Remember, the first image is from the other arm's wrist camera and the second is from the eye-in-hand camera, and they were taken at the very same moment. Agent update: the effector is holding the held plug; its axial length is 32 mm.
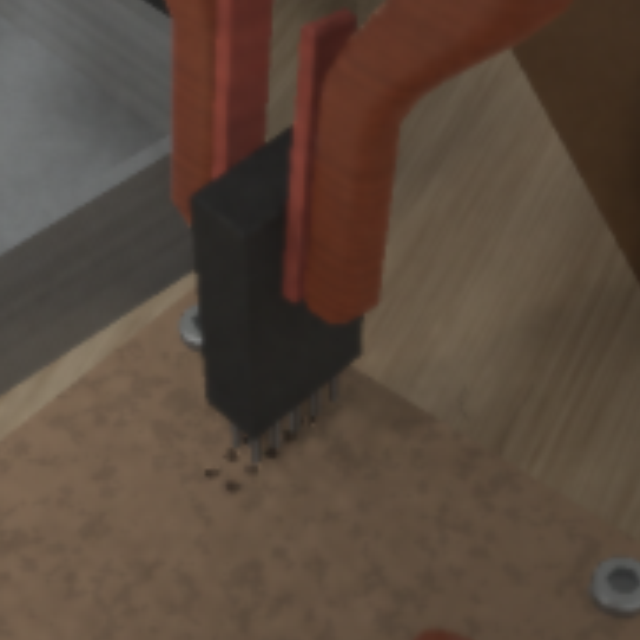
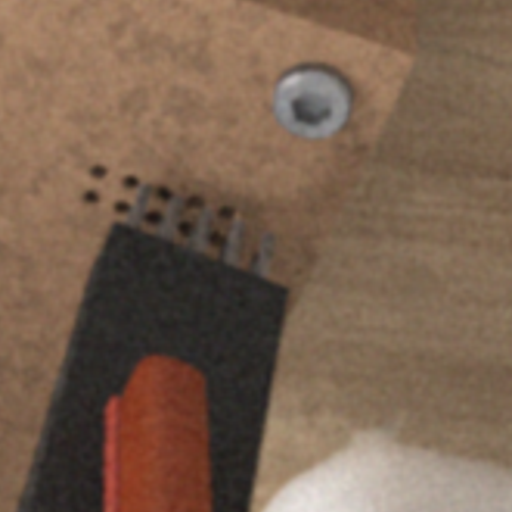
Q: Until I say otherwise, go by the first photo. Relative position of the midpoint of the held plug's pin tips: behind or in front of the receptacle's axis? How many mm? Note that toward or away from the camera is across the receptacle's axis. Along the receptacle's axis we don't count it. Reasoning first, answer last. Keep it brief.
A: The first photo: tip at [285, 420], receptacle at [260, 445]
The second photo: tip at [202, 223], receptacle at [158, 206]
Let g be the gap along the axis, d the offset away from the first photo's camera, and s the offset to the right in the first photo
s ≈ 2.5 mm
In the first photo it looks 2.1 mm out along the axis: 0.65 g + 0.76 d - 0.01 s = 2.1
In the second photo it looks 0.6 mm out along the axis: 0.62 g - 0.5 d + 0.6 s = 0.6
Solving: g = 0.5 mm, d = 2.4 mm
So: behind, 2.4 mm

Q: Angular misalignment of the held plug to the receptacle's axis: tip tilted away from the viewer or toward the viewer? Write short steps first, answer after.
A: If it were straight, the held plug would be seen about 42° from end-on
It's seen about 37° from end-on
Its back end leans 42 - 37 = 5° toward the viewer, so its tip points away from the viewer
So: away

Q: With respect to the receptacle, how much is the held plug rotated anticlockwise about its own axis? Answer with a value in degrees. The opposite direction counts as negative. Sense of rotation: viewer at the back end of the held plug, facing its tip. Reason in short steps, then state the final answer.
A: Across its tip, its midline runs from [242, 454] to [327, 386]
Matched to the receptacle, that would run from [245, 456] to [324, 384]
So it's rolled about 4° clockwise
So: -4

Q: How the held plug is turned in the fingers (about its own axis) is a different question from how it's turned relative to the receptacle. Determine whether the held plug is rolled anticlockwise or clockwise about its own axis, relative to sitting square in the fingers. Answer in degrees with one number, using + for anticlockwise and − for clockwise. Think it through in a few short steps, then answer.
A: Across its tip, its midline runs from [242, 454] to [327, 386]
Square in the fingers, that would run from [242, 454] to [327, 386]
So it's rolled about 0°
So: 0

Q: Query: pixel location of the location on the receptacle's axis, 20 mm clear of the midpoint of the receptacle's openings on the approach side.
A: [243, 287]

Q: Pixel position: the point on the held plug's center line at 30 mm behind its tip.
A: [281, 187]

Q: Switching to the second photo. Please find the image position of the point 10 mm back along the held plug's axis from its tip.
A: [179, 317]

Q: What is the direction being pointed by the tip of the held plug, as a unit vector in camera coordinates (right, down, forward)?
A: [0.20, -0.69, 0.70]

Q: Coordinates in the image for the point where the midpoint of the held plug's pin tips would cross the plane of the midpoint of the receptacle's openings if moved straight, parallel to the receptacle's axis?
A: [202, 220]

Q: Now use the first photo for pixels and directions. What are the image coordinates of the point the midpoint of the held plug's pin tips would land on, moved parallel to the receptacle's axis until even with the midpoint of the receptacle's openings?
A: [286, 422]
